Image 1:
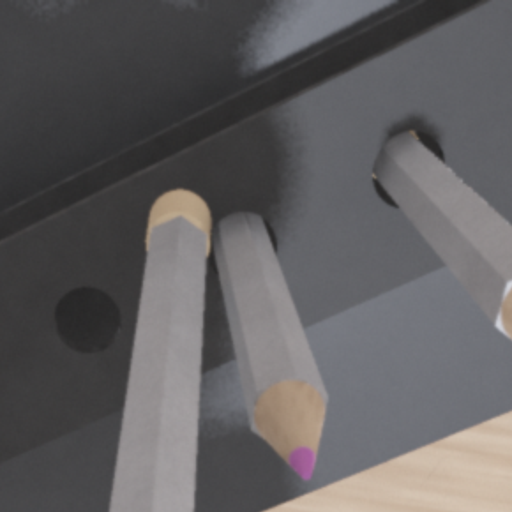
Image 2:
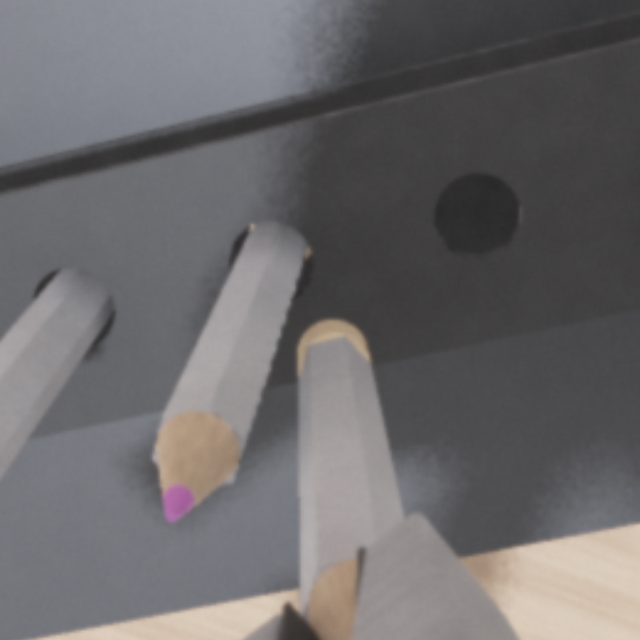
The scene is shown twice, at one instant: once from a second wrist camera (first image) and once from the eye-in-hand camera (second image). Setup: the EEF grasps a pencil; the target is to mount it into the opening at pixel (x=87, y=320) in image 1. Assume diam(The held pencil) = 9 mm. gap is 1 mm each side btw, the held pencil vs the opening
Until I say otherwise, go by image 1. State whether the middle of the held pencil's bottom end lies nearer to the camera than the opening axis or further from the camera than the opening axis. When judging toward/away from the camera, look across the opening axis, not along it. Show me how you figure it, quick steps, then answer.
Image 1: leading end at [180, 218], opening at [87, 320]
Image 2: leading end at [332, 353], opening at [477, 217]
Let g be the gap along the axis, d the offset away from image 1's camera, and s the offset to the right in image 1
s ≈ 14.1 mm
In image 1 it looks -16.1 mm out along the axis: 0.33 g + 0.94 d - 0.11 s = -16.1
In image 2 it looks 15.0 mm out along the axis: 0.24 g - 0.91 d - 0.33 s = 15.0
Solving: g = 10.0 mm, d = -19.0 mm
Answer: nearer

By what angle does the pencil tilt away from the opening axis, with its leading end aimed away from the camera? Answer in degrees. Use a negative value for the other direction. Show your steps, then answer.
If it were straight, the pencil would be seen about 14° from end-on
It's seen about 22° from end-on
Its back end leans 22 - 14 = 8° further from the camera, so its leading end points nearer to the camera
Answer: -8

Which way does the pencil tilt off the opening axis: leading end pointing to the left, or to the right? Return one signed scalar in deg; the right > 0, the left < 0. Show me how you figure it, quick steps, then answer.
Leading end at [180, 218]
50 mm back along its center line: [163, 395]
If it were straight, that would be at [195, 340]
The difference has a component of 29.9 px to the left
At about 9.14 px/mm, that's 29.9 / 9.14 = 3.3 mm
Its back end leans asin(3.3 / 50) = 4° that way, so its leading end points to the right
Answer: 4

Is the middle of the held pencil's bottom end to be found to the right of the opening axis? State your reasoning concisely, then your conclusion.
Leading end at [180, 218], opening at [87, 320]
Gap along the axis ≈ 9.7 mm
Pushed straight in, it lands at [178, 202]
Its miss has a component of 88.7 px to the right
Scale that way ≈ 6.31 px/mm
Offset = 88.7 / 6.31 = 14.1 mm
Answer: yes
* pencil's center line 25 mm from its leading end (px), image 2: [337, 401]
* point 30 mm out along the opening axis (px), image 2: [482, 283]
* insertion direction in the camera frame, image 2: [0.05, -0.47, 0.88]
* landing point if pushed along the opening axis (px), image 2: [337, 329]

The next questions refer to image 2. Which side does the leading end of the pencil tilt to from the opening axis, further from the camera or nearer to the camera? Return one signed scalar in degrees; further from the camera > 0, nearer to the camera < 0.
7

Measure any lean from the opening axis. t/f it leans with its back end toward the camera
true

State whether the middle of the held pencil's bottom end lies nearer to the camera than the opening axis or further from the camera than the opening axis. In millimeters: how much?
16.5 mm further

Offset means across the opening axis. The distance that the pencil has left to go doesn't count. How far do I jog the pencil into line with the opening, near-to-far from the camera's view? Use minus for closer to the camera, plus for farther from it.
-16.5 mm

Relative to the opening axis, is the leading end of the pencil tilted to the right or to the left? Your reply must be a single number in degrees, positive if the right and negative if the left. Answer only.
-5

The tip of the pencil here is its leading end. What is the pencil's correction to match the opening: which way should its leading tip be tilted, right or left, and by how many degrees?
Right, 5 degrees
